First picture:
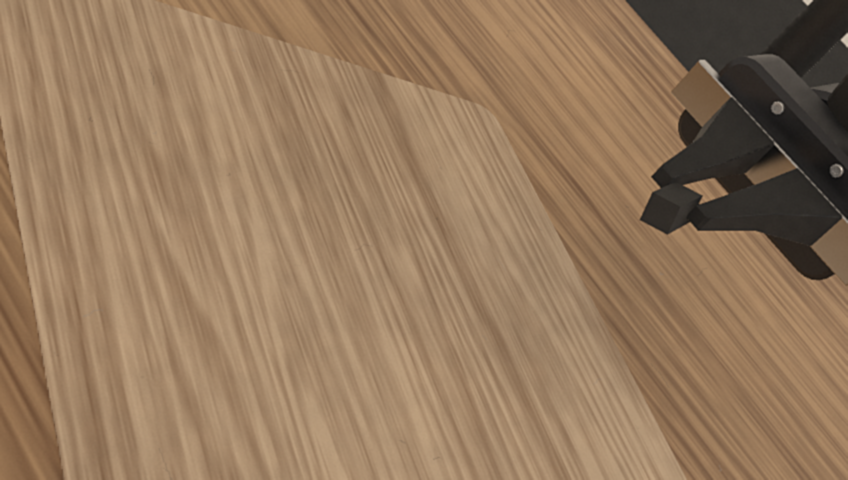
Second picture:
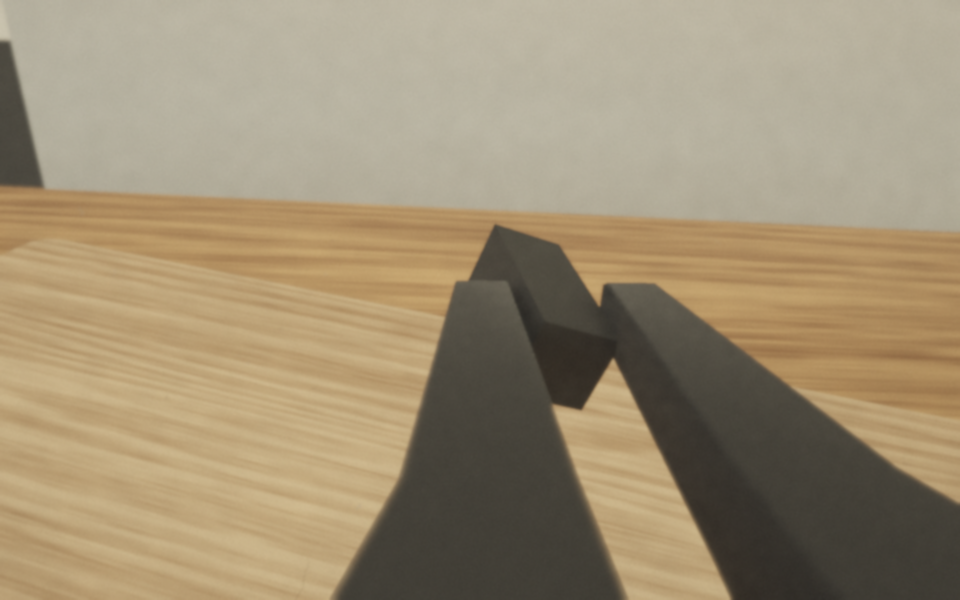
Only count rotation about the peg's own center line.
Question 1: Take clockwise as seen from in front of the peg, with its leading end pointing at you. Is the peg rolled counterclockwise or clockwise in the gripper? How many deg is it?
counterclockwise, 20°
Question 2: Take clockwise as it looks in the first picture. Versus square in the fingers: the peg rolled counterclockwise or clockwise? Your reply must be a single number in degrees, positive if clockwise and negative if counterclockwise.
-20
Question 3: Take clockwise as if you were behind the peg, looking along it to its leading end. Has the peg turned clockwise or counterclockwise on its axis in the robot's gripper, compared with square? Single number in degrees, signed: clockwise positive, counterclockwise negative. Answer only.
20
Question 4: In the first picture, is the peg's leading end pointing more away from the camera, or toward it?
toward
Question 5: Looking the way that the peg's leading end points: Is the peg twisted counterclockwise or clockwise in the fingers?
clockwise
